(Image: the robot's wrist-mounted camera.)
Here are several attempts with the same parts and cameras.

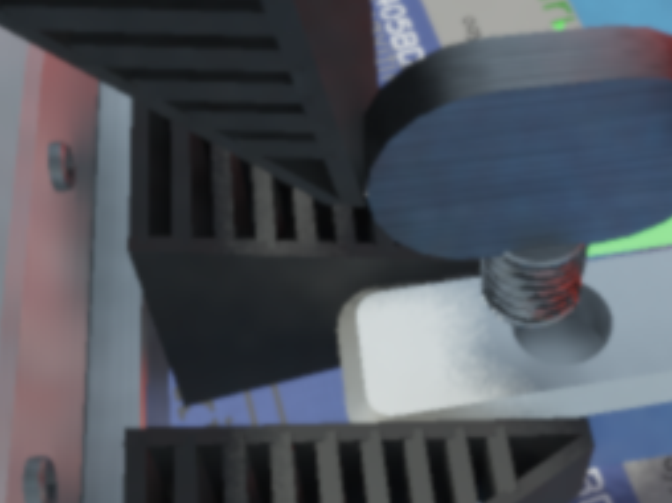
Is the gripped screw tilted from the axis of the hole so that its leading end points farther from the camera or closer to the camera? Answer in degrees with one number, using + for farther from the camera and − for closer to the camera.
-1
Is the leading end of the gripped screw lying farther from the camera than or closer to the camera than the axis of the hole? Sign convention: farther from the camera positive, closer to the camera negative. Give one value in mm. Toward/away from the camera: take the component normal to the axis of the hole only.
-3
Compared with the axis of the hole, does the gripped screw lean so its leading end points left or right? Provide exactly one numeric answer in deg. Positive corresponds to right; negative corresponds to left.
-2
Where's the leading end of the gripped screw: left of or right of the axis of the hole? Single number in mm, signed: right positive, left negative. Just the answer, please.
-3
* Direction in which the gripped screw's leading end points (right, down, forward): [-0.05, 0.60, 0.80]

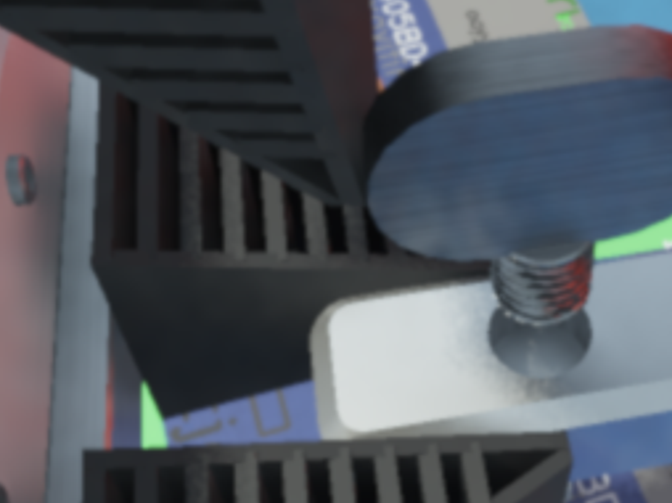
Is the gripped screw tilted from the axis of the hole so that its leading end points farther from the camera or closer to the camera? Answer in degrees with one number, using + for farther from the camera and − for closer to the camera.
0
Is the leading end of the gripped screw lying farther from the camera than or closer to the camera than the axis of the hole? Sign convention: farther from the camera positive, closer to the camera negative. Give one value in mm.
0
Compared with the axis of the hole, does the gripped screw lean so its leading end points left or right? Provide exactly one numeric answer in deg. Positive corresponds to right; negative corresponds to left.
0
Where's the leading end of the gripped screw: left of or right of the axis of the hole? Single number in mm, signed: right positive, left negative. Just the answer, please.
0
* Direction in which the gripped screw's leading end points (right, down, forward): [0.00, 0.58, 0.81]

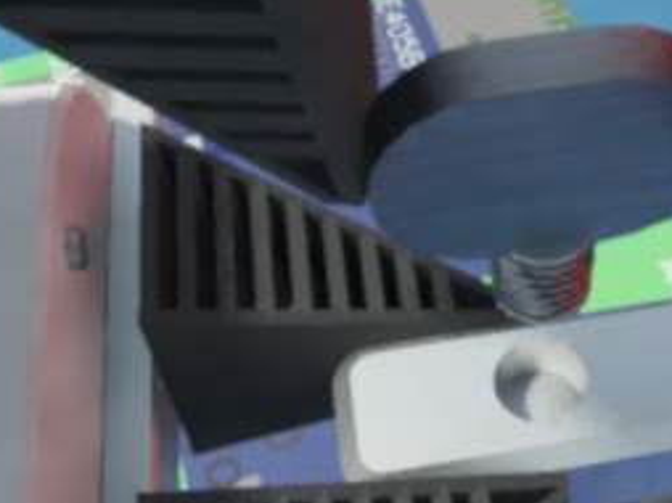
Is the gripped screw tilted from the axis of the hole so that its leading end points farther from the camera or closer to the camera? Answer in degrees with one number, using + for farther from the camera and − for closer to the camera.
0
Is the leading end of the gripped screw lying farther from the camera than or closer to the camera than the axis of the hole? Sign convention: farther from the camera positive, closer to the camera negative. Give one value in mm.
-2
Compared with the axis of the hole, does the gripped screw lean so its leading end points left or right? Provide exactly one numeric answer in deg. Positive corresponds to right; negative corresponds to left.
0
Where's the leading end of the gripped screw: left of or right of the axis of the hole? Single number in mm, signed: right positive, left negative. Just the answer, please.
0
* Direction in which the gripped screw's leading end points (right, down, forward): [0.00, 0.58, 0.81]

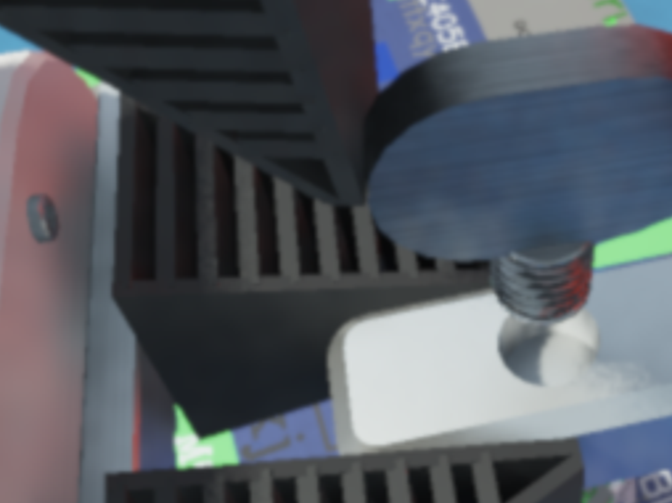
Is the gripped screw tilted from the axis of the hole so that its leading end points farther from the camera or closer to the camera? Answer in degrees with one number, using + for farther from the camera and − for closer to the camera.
1
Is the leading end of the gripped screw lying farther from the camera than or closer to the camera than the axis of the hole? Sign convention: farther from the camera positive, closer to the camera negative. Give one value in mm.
0
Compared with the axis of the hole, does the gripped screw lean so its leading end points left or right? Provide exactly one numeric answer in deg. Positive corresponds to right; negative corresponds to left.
-5
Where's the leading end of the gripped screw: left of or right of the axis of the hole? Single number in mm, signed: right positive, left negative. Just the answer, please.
0
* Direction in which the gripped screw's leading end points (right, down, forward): [0.00, 0.58, 0.81]
